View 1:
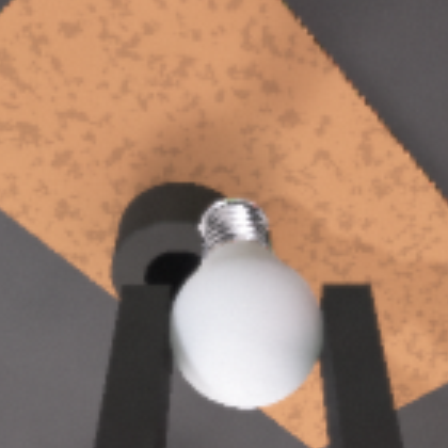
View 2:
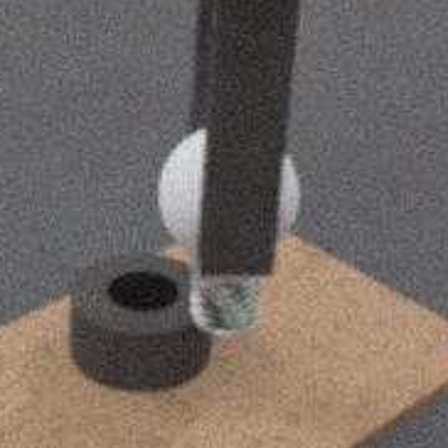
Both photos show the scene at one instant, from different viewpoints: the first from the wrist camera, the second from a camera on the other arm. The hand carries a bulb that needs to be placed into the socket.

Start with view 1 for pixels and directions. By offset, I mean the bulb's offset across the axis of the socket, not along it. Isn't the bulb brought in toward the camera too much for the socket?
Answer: Yes
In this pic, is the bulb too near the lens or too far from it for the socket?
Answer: Too near
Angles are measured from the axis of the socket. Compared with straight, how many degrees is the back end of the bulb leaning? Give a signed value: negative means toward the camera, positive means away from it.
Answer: +2°
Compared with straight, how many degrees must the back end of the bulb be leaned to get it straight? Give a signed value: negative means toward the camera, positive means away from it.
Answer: -2°
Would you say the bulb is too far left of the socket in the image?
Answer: No
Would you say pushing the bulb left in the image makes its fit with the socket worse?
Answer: No
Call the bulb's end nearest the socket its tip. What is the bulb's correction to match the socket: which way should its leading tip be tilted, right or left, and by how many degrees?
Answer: Right, 4 degrees
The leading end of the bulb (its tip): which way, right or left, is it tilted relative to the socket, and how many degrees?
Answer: Left, 4°
